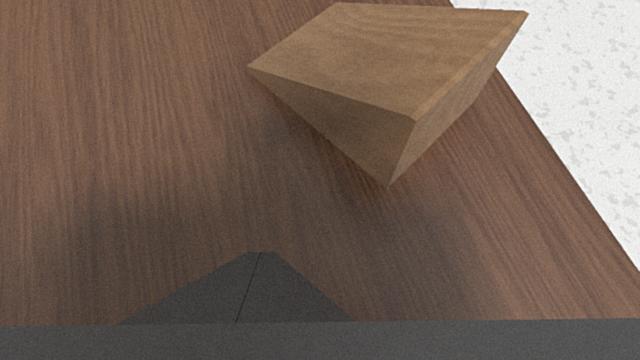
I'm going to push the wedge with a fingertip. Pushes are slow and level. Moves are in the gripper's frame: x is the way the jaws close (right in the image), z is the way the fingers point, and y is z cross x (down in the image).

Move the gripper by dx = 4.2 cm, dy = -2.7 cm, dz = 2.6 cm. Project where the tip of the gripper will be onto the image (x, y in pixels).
(406, 135)

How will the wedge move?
It slides, and turns counterclockwise by about 10° (seen from above).
